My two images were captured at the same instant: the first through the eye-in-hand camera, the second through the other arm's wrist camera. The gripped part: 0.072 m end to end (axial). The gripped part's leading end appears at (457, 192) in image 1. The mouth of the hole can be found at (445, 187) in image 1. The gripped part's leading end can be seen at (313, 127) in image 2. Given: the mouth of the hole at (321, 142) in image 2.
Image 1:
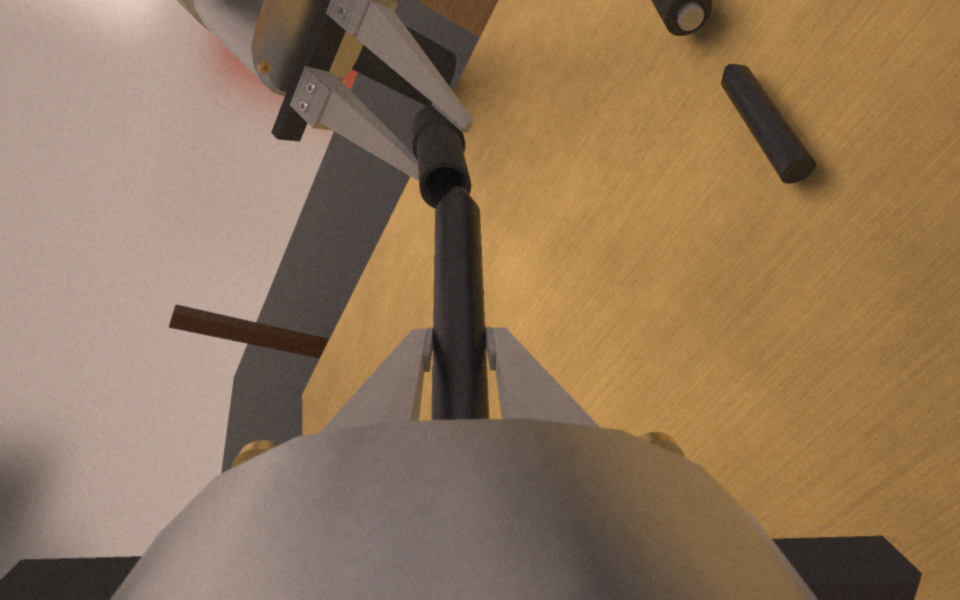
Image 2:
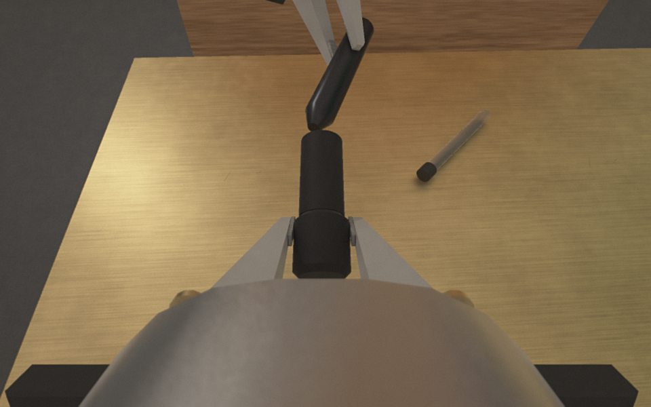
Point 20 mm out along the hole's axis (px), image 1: (450, 219)
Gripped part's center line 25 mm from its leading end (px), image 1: (458, 261)
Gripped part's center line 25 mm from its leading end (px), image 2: (332, 88)
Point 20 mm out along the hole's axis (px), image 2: (321, 102)
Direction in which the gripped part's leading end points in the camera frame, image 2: [-0.32, 0.79, -0.52]
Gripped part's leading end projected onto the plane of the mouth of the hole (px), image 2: (313, 145)
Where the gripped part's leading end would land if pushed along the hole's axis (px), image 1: (455, 180)

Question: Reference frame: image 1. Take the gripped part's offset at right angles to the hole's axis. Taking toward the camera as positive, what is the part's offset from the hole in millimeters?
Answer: 1.6 mm

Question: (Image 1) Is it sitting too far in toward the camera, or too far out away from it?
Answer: Too far in toward the camera

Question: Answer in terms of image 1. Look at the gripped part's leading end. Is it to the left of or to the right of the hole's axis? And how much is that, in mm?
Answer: 3.2 mm right

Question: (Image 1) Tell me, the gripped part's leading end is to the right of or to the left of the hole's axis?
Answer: Right

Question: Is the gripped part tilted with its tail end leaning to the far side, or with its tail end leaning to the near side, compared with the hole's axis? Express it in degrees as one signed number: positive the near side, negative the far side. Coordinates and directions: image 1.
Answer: -19

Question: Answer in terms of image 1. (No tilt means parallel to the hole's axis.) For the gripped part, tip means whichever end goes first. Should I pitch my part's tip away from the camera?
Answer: Yes.
